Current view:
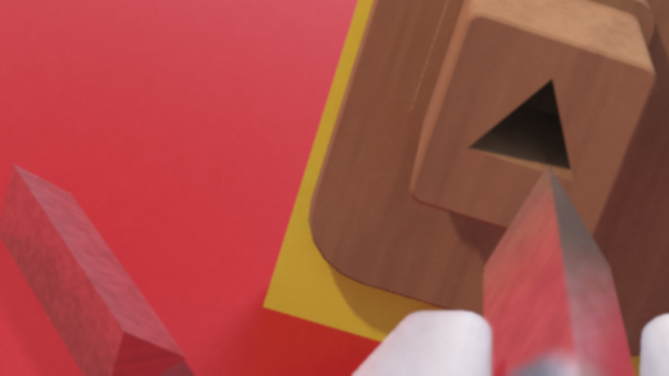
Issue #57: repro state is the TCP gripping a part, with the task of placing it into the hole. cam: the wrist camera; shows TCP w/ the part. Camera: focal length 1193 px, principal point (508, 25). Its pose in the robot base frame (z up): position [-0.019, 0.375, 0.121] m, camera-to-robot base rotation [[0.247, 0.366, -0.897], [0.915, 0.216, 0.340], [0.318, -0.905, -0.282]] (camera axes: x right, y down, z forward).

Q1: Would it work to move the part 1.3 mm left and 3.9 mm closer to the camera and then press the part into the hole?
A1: Not yet. That move goes the wrong way. Swing the part's rear end 3 degrees farther from the camera, pivoting on its tip. Turn it 18 degrees clockwise, as seen from its rear end. Shift the part 1.3 mm left and 3.9 mm farther from the camera. Then guide it straight in.
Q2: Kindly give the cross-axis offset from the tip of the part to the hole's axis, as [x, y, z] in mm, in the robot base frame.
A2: [0.0, 0.2, -4.1]
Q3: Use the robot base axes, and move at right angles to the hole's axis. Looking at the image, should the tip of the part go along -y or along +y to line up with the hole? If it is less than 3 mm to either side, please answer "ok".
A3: ok
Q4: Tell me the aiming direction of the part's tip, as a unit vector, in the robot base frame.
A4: [-0.96, 0.26, -0.06]
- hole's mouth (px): (531, 136)
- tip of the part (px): (547, 233)
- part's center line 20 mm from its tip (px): (561, 345)
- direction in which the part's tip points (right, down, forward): [-0.02, -0.24, 0.97]
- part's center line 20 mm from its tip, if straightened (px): (553, 359)
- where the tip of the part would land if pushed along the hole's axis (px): (541, 104)
